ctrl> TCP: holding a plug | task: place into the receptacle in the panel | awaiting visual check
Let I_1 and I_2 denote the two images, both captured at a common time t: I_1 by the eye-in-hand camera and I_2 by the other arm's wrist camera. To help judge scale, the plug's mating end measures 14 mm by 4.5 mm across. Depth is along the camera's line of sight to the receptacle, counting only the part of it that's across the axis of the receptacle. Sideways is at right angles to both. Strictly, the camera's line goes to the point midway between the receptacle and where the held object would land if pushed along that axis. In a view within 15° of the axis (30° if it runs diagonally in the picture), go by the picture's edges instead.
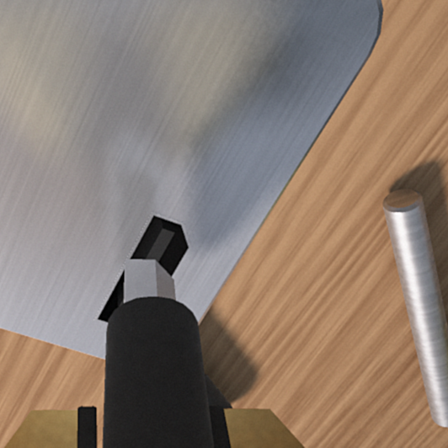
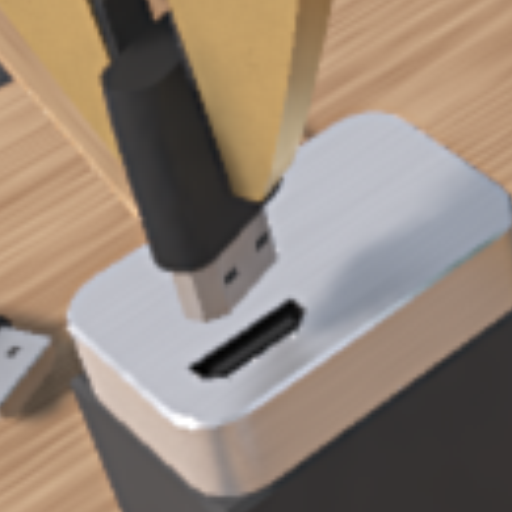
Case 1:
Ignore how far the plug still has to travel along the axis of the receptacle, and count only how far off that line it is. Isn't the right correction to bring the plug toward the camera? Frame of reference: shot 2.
Yes
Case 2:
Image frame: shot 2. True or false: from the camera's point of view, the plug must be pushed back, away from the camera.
False
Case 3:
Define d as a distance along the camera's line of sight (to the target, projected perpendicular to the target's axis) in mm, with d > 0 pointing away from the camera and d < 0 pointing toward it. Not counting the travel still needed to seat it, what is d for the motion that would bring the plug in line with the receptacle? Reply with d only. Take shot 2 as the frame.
-1.1
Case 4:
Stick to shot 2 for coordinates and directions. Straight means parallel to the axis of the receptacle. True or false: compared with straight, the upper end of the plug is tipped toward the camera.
False
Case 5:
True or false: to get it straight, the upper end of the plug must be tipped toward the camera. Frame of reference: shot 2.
True
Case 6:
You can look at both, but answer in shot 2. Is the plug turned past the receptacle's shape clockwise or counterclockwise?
counterclockwise
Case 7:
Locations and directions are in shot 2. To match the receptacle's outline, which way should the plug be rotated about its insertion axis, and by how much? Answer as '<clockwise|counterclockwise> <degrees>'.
clockwise 22
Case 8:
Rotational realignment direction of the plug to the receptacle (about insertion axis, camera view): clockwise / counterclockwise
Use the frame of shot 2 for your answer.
clockwise
